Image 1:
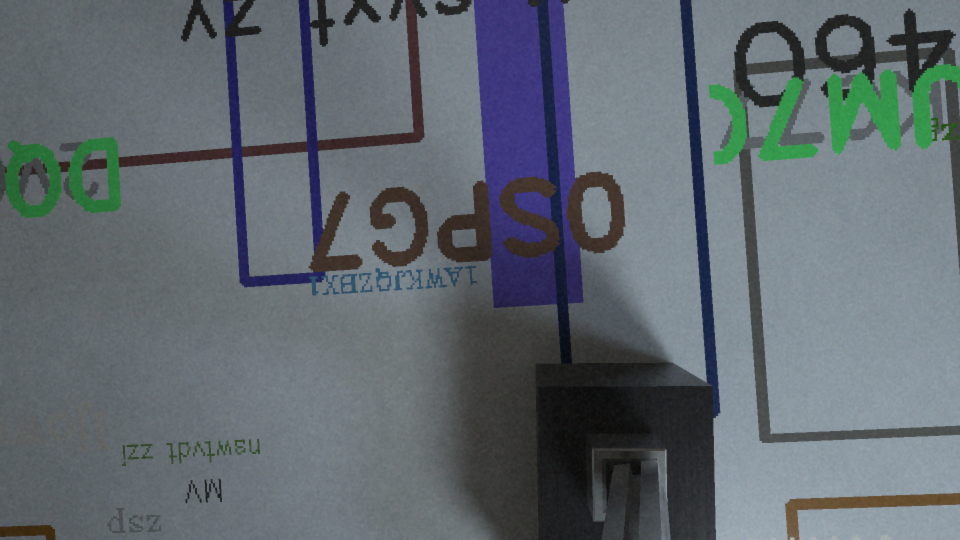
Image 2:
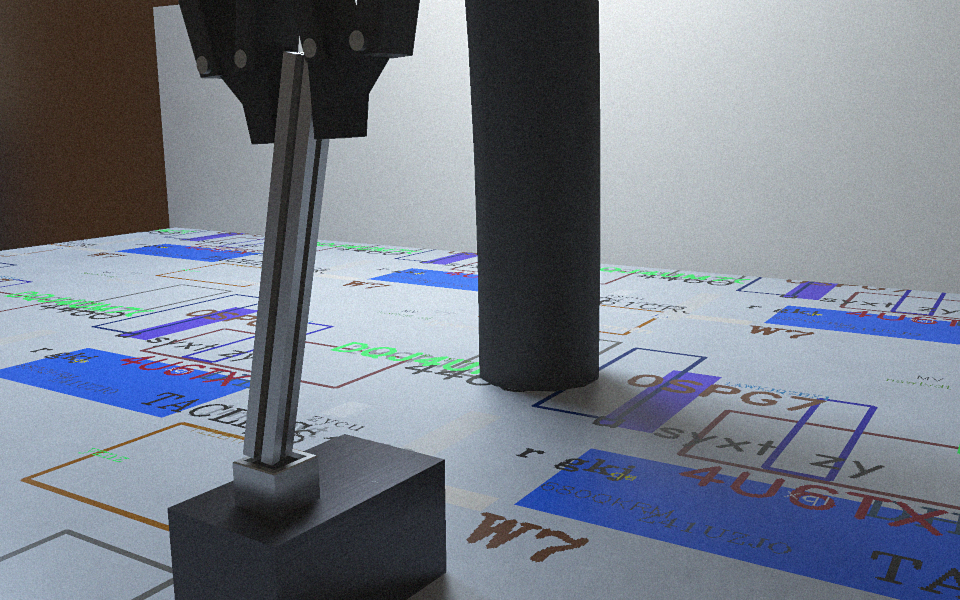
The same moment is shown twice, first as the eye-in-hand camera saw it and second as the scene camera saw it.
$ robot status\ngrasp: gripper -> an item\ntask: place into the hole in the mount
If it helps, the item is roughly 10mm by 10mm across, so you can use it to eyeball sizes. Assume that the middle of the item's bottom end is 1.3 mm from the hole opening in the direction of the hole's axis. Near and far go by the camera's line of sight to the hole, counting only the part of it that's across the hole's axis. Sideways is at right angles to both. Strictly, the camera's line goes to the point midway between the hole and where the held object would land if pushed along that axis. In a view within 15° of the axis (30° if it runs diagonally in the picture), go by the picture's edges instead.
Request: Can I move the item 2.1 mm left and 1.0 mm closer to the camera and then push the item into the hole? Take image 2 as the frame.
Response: No. That move goes the wrong way. Tilt the item's rear end 8° left and 8° farther from the camera, pivoting on its tip. Turn it 12° clockwise, as seen from its rear end. Move the item 2.1 mm right and 1.0 mm closer to the camera. Then push it straight in.

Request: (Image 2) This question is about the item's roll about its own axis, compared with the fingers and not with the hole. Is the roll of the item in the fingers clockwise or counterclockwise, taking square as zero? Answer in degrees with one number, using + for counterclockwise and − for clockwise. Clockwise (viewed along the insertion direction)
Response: 12

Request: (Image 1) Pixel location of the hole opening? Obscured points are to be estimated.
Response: [629, 485]

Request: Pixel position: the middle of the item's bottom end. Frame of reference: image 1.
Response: [640, 484]

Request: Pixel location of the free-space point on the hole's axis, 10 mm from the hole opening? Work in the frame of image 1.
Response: [638, 502]

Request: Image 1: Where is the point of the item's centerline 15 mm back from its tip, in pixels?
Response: [639, 510]

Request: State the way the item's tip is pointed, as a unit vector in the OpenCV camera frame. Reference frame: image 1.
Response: [0.27, -0.01, 0.96]

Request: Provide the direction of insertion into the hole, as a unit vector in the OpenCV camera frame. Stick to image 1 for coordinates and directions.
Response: [0.08, 0.01, 1.00]

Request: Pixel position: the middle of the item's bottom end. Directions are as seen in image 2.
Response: [267, 453]

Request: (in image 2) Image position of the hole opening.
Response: [275, 458]

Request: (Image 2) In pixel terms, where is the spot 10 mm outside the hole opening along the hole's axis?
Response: [273, 425]

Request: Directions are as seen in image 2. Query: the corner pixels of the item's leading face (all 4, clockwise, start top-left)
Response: [242, 454], [263, 442], [292, 452], [271, 465]

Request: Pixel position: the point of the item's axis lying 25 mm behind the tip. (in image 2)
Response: [276, 374]

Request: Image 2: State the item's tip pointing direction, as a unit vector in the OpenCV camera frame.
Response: [-0.17, 0.94, 0.29]

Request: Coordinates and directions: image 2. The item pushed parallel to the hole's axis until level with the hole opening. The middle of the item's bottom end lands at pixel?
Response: [268, 457]

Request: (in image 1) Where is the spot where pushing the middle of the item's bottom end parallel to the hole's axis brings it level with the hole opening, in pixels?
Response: [639, 482]
